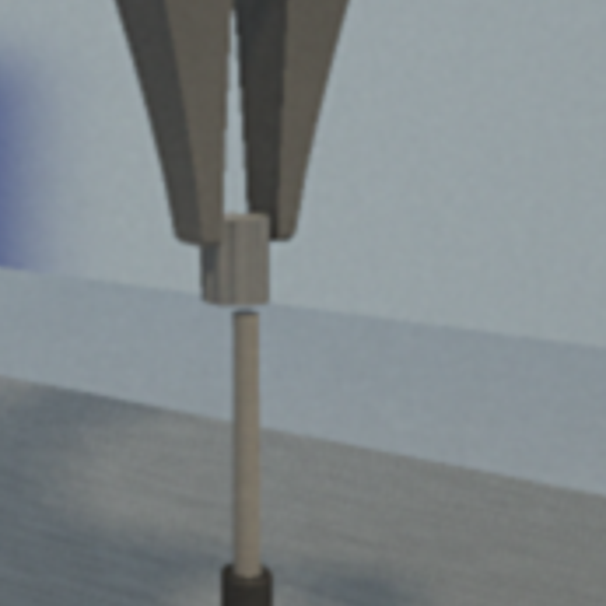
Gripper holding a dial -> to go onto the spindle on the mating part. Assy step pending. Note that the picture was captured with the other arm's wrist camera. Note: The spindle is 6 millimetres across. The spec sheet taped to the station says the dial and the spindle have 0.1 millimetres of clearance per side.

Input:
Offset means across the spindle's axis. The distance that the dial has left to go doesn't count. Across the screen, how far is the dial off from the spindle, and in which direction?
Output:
2.3 mm to the left
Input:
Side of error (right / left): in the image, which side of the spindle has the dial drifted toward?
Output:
Left
